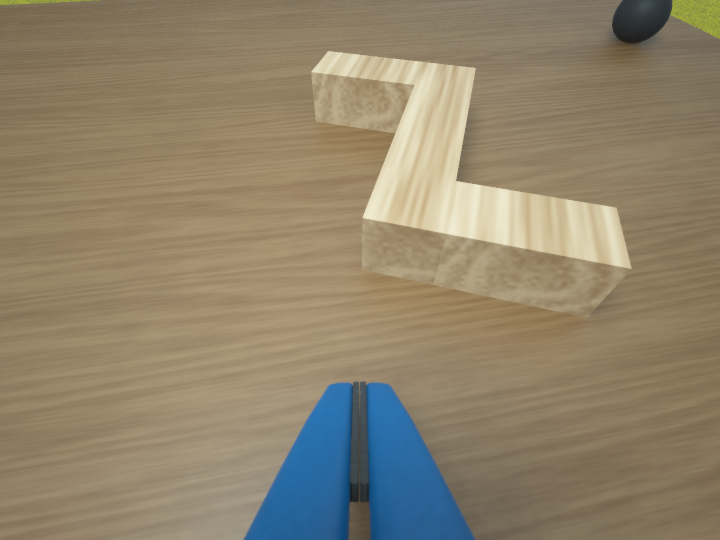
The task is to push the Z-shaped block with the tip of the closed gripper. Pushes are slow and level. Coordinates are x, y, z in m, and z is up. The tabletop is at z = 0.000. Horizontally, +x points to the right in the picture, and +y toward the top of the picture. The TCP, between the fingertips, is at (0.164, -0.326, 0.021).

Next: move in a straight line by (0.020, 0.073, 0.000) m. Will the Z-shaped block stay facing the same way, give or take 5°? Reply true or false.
true

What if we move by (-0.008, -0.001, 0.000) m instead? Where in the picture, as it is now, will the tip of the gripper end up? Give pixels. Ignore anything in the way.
(327, 393)

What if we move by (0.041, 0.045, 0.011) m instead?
(487, 238)

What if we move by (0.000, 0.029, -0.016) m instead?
(359, 324)

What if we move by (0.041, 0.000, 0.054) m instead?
(626, 257)

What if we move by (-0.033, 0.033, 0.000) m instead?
(256, 289)

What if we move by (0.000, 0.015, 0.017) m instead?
(359, 305)
